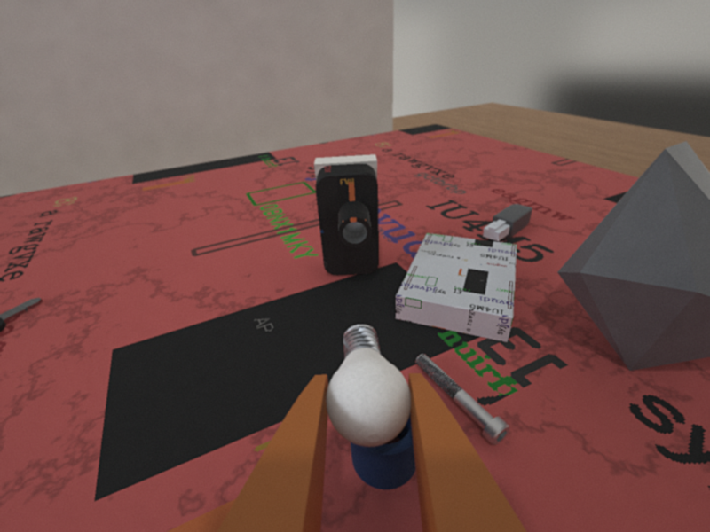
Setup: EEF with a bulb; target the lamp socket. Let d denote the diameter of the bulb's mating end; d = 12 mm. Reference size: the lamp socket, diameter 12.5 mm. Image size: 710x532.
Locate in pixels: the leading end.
(360, 336)
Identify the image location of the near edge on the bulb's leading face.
(359, 323)
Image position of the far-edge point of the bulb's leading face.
(360, 348)
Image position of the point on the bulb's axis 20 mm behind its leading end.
(366, 381)
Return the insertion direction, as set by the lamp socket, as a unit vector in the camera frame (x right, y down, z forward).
[-0.02, -0.54, 0.84]
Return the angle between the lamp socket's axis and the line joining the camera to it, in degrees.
27.0 degrees
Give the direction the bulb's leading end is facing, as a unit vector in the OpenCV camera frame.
[-0.07, -0.54, 0.84]
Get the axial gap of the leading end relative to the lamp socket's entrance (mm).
75.0 mm
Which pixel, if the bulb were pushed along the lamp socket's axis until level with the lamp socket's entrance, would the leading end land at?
(354, 236)
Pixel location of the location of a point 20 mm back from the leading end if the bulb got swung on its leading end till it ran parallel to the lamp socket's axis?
(362, 382)
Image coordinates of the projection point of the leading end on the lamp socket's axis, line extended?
(360, 331)
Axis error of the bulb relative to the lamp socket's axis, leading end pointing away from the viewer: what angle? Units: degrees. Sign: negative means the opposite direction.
0.3
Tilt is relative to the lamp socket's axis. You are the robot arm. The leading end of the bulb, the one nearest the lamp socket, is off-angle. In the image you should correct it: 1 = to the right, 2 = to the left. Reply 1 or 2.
1
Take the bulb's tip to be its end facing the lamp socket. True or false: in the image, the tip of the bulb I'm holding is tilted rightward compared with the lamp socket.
False
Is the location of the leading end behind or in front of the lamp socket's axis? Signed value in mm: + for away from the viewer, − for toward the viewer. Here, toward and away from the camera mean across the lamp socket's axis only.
2.1
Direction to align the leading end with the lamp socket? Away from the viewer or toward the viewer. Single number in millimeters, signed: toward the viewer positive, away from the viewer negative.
2.1
